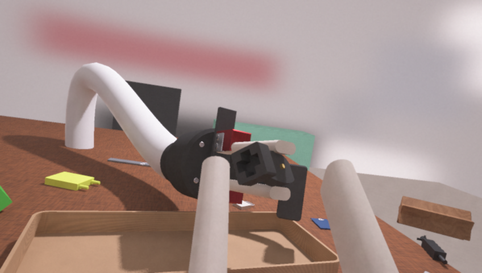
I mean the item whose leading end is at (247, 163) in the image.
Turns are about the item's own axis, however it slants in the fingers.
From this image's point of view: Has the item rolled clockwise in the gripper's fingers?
no
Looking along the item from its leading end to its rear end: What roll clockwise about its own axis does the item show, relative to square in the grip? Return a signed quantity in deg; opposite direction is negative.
-27
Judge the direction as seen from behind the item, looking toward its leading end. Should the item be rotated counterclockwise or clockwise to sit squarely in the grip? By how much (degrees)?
counterclockwise, 27°
